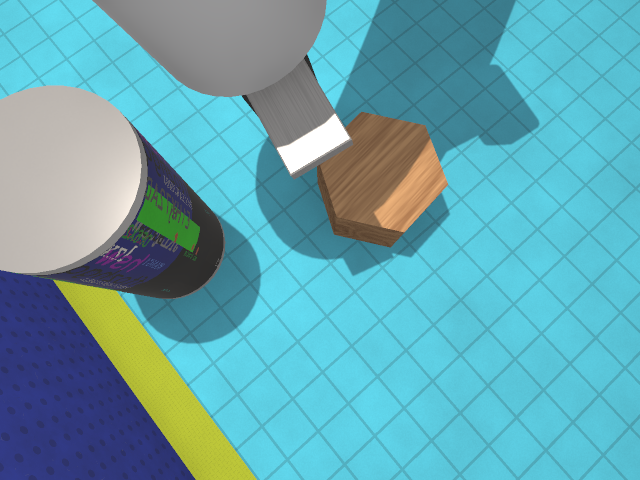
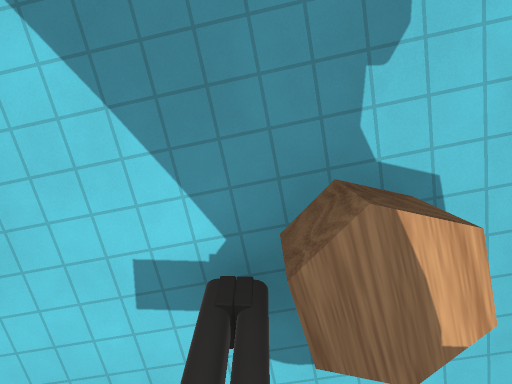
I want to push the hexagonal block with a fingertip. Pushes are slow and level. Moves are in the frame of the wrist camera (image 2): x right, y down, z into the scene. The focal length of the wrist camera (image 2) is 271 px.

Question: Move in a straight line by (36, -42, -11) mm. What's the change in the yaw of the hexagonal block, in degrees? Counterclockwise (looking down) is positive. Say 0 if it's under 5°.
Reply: -30

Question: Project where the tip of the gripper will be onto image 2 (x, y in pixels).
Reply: (321, 208)

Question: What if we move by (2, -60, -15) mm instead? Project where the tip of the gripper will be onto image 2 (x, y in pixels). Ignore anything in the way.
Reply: (239, 164)
